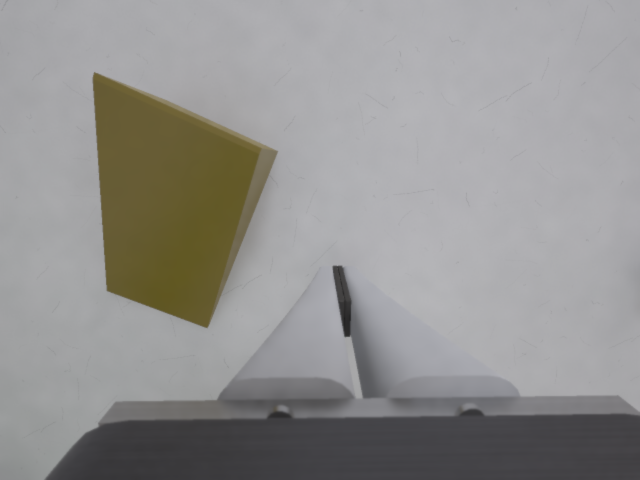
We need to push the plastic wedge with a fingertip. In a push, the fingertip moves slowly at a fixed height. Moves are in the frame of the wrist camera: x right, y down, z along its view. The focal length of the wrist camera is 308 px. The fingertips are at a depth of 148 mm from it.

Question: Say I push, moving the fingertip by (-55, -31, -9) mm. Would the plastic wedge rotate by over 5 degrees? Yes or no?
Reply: No
